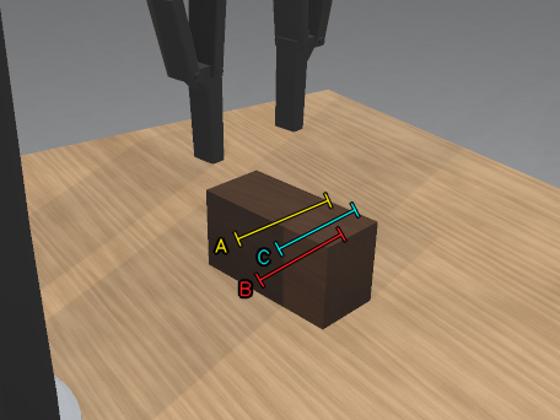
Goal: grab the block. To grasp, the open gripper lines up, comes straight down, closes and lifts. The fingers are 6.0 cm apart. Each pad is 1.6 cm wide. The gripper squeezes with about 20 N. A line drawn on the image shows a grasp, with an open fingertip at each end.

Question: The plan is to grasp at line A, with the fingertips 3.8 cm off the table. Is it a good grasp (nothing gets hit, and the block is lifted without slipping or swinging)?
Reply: Yes
